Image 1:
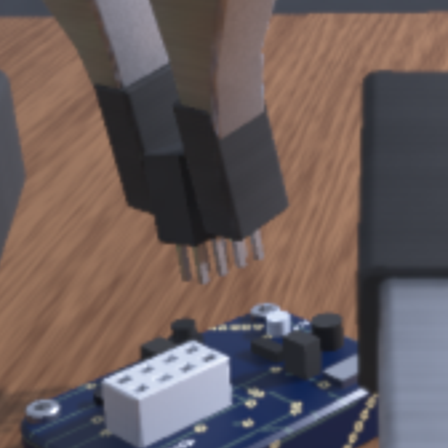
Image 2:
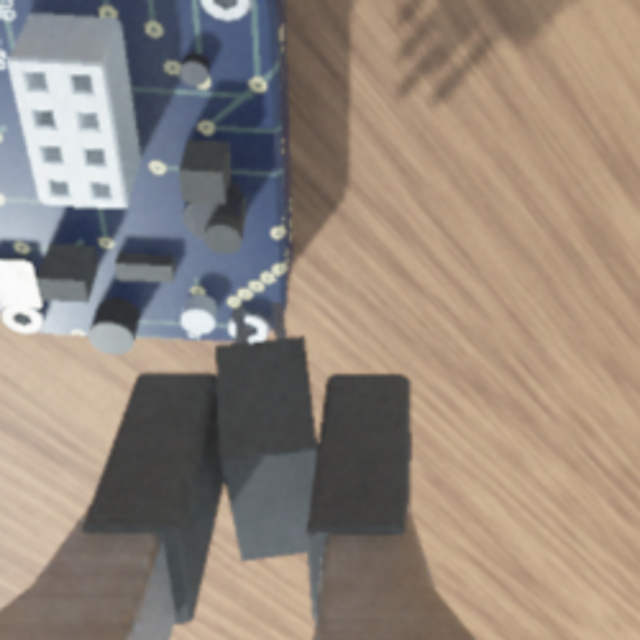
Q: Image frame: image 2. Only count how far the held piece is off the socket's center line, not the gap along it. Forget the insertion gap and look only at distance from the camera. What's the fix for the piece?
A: Move it toward the camera.

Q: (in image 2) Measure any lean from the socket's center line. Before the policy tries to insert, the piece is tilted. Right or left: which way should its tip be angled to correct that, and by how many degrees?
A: Right, 9 degrees

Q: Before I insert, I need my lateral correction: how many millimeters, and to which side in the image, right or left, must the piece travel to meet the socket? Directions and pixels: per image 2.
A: 29 mm, left

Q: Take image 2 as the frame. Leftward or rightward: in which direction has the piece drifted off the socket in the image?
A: Rightward

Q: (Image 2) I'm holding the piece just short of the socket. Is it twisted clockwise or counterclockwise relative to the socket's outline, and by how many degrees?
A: Counterclockwise, 3 degrees.
